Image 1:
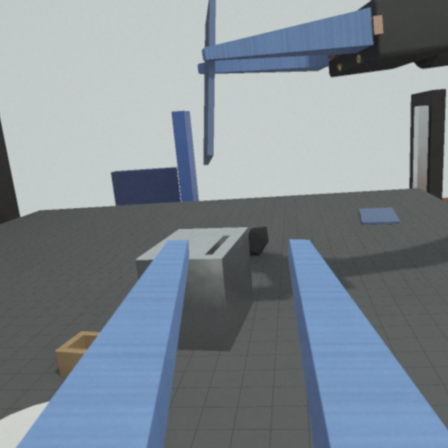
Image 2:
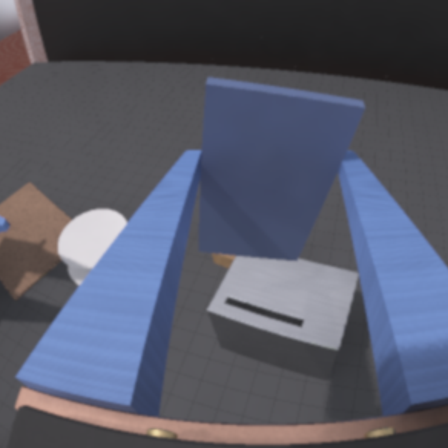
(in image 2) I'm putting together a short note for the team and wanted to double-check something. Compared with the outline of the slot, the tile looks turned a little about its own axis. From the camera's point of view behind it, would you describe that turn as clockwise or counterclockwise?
Counterclockwise
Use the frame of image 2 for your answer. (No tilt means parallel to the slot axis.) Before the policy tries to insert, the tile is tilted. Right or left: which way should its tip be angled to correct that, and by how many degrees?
Right, 10 degrees
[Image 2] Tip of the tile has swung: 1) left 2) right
1
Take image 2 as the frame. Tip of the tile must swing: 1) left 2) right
2
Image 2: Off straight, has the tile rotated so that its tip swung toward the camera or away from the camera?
Away from the camera
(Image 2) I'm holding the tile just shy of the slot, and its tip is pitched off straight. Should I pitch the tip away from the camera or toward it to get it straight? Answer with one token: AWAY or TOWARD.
TOWARD
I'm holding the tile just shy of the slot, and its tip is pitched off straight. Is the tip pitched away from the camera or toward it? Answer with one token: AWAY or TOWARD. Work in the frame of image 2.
AWAY
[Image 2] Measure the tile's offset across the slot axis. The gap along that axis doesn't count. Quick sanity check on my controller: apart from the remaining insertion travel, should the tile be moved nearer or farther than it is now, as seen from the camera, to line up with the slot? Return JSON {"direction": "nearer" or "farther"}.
{"direction": "nearer"}
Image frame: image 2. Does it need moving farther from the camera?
No.
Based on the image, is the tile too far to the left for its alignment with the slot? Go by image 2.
Yes
